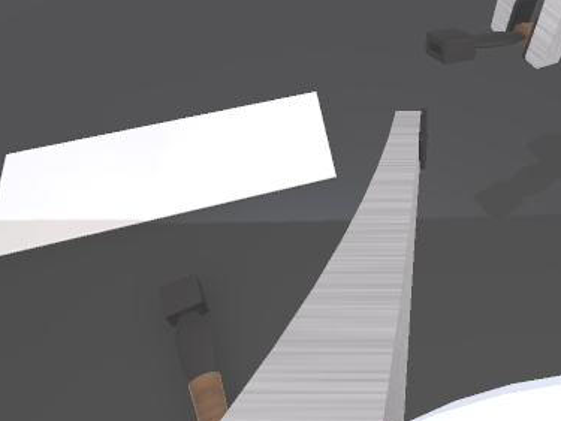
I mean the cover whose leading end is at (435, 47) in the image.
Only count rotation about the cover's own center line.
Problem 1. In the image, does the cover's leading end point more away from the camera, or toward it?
toward
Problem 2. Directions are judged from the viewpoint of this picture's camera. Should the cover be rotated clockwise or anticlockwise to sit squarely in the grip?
clockwise
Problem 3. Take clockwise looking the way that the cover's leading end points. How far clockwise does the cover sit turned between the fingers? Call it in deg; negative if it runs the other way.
17
